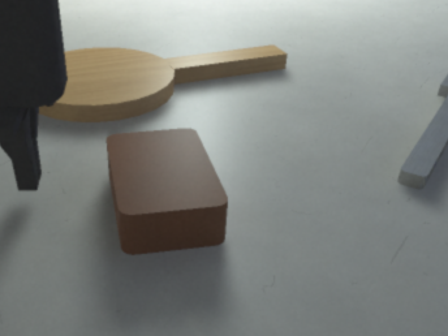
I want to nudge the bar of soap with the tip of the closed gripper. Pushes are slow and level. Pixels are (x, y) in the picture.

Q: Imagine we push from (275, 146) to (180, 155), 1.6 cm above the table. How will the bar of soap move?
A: It slides, and turns counterclockwise by about 15° (seen from above).
